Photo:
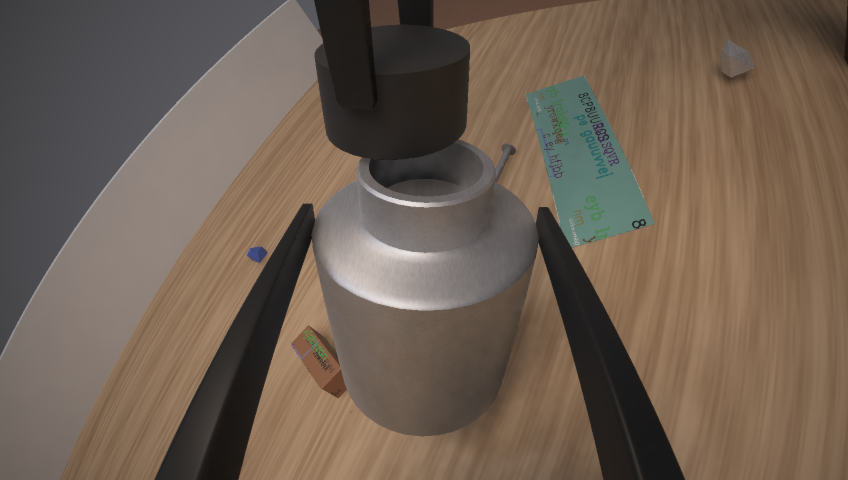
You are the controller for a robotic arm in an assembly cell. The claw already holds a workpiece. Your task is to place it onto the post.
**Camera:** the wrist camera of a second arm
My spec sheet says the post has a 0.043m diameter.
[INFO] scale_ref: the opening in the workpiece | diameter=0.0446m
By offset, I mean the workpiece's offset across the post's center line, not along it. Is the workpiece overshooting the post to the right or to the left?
left
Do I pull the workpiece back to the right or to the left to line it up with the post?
right
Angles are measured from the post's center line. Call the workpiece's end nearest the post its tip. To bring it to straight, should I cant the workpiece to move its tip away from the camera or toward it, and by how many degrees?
Tip toward the camera, 4°
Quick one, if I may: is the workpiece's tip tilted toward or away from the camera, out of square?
Away
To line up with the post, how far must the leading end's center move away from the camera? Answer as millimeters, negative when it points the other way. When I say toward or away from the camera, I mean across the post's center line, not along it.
-19.6
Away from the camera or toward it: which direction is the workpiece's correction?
Toward the camera.
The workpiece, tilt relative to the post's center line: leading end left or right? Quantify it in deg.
1 degree right
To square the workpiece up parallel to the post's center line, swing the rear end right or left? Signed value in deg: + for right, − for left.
+1
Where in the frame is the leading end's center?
(395, 121)
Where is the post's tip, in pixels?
(426, 164)
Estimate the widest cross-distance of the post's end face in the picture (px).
134
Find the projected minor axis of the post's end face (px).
67
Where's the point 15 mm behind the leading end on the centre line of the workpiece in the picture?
(393, 81)
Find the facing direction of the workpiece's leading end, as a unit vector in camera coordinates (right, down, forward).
[0.01, 0.71, 0.70]
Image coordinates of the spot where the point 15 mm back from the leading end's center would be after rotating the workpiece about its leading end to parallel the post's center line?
(395, 79)
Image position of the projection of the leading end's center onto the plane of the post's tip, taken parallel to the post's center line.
(396, 136)
